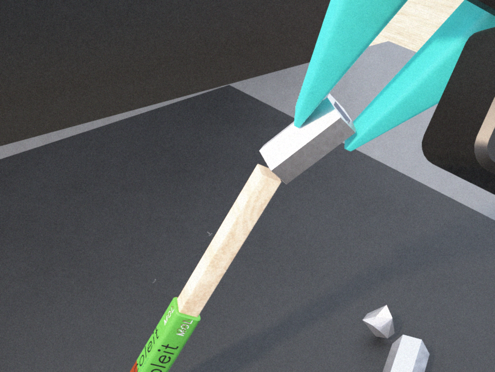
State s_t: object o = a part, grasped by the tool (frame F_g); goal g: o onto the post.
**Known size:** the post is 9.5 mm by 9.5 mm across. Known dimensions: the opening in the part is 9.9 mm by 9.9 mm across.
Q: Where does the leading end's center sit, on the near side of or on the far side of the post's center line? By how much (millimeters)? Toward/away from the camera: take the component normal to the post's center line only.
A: 2 mm to the far side
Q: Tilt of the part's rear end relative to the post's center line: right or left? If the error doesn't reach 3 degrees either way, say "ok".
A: right
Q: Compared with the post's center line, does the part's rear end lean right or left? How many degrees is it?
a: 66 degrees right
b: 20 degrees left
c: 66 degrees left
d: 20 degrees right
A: d
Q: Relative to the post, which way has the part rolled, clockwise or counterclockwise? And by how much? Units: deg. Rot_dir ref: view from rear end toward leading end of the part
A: 27 degrees clockwise
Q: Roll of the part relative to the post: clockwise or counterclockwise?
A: clockwise
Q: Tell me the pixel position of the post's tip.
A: [269, 173]
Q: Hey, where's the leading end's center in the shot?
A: [274, 164]
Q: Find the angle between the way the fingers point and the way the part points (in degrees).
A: 29
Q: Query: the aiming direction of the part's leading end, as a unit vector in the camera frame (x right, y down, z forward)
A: [-0.75, 0.57, 0.32]
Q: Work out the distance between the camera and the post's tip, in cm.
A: 27.0 cm
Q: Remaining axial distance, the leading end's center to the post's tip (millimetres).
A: 4 mm
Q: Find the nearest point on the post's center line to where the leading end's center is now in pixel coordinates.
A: [273, 165]
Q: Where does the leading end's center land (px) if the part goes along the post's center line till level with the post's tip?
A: [270, 172]
